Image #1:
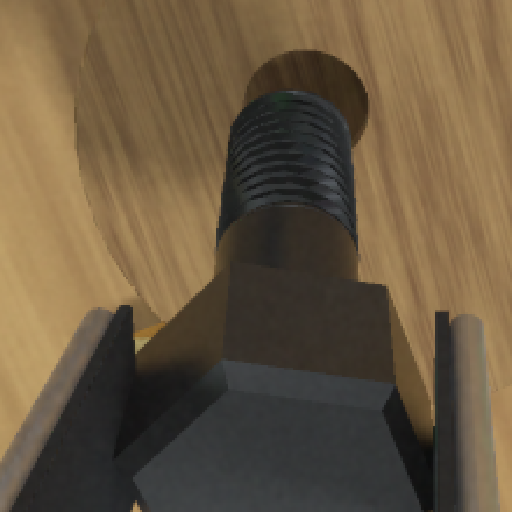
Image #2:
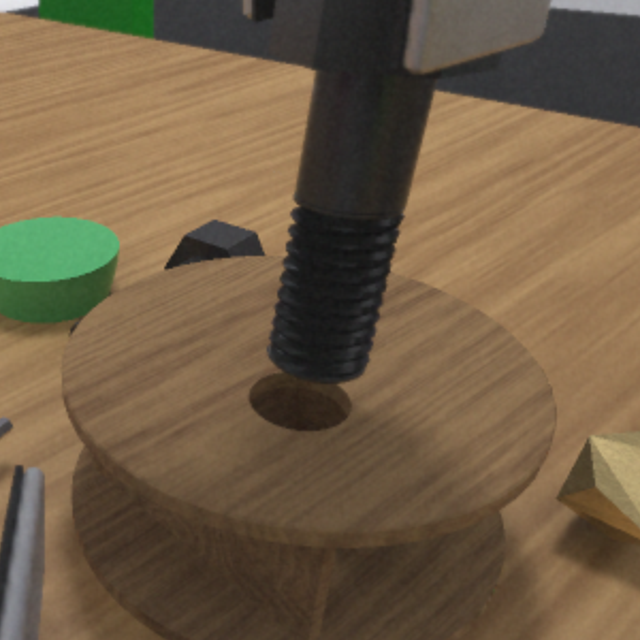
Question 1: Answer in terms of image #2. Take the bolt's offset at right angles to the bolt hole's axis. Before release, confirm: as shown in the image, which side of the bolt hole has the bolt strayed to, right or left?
Right

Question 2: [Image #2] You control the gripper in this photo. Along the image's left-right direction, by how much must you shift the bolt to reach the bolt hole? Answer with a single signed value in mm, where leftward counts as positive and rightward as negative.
+1.7 mm

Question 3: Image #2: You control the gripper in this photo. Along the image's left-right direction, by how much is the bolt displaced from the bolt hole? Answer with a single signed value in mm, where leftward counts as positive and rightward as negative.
-1.7 mm

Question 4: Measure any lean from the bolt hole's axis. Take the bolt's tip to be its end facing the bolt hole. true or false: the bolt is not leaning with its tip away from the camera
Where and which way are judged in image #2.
true

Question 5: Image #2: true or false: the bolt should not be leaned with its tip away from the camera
false

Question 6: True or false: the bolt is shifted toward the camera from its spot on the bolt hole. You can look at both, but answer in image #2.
True

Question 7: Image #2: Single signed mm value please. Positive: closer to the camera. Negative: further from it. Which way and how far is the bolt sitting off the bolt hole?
0.6

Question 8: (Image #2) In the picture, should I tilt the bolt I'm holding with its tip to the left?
No

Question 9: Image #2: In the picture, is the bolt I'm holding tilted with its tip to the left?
Yes

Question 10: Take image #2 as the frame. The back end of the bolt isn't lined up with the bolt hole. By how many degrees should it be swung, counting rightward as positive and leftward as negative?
-2.8°
